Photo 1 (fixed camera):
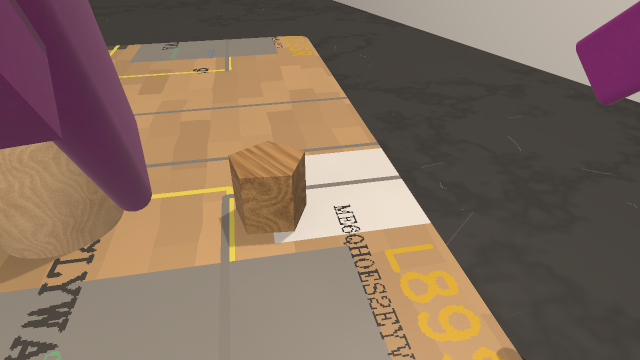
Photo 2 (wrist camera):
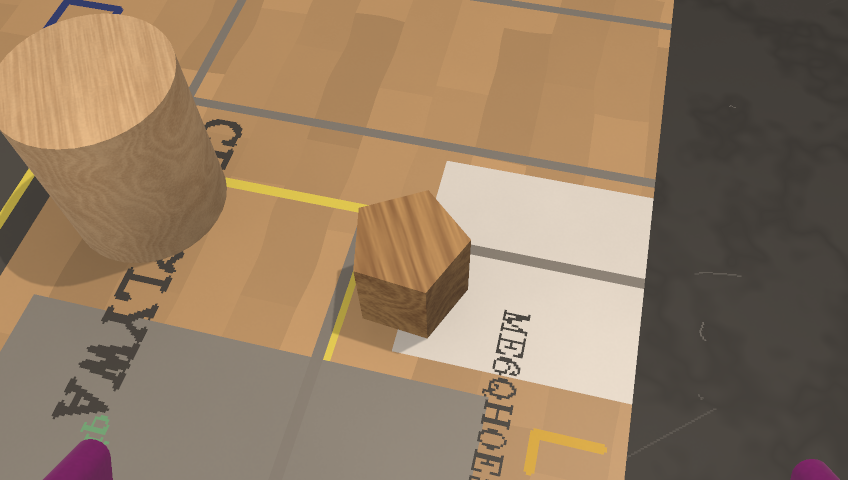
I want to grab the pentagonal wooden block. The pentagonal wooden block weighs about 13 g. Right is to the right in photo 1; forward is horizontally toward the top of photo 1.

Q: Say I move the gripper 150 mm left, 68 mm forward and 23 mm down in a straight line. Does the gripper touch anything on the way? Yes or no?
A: No
